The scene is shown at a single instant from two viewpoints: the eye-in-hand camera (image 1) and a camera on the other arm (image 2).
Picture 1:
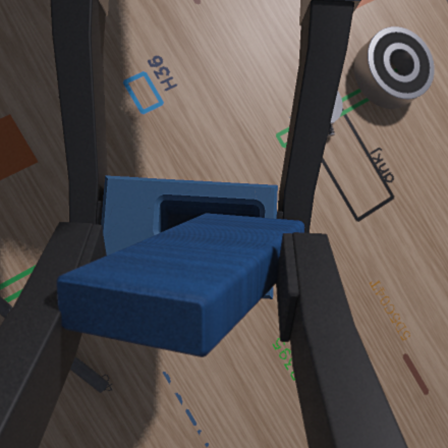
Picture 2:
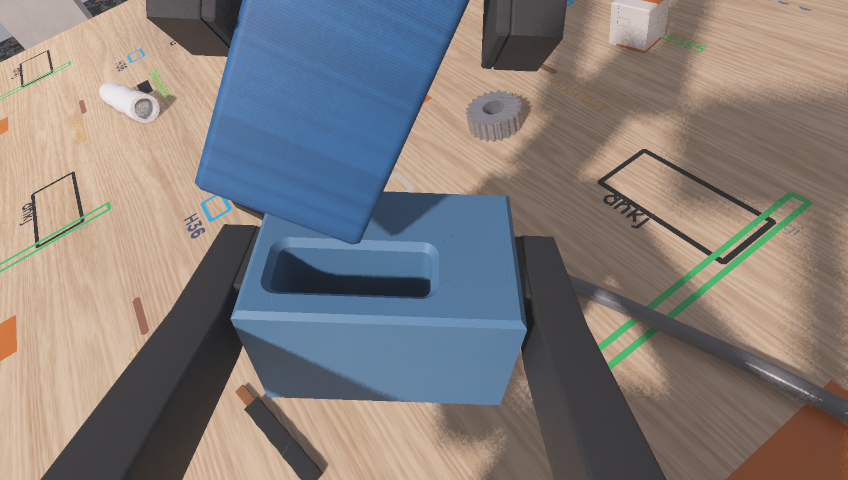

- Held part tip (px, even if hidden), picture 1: (252, 234)
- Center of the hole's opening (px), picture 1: (208, 219)
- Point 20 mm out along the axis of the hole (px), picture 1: (208, 209)
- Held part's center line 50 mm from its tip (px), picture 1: (177, 282)
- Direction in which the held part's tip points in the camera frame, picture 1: [0.41, -0.21, 0.89]
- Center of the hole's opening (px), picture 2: (352, 266)
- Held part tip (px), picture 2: (283, 207)
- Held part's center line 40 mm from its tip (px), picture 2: (354, 11)
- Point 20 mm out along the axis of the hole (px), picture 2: (344, 198)
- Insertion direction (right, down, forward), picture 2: [-0.03, 0.66, 0.75]
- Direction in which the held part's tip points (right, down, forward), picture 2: [-0.42, 0.81, 0.42]
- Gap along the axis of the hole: 11.4 mm
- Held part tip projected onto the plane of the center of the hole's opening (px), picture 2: (293, 244)
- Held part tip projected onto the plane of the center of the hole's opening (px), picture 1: (249, 238)
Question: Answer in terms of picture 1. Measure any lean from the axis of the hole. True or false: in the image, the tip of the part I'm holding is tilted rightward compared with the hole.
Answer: True
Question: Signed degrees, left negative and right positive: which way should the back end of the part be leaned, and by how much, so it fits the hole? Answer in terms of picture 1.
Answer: +24°
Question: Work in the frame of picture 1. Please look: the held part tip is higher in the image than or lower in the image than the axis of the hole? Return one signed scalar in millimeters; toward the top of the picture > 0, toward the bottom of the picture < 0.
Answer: -6.3
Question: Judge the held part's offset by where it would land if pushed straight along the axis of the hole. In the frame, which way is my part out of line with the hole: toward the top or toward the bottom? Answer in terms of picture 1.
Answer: bottom
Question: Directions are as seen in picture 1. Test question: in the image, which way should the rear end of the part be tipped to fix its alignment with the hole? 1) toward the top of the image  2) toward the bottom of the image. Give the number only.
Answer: 1
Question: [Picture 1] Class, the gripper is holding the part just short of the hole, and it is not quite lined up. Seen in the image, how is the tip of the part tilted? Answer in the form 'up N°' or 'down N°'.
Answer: up 18°
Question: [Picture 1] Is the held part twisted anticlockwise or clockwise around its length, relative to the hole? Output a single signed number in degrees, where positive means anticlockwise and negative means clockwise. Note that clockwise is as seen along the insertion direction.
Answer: -1
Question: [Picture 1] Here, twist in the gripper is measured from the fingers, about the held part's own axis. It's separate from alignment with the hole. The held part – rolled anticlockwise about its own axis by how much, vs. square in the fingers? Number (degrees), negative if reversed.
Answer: 3
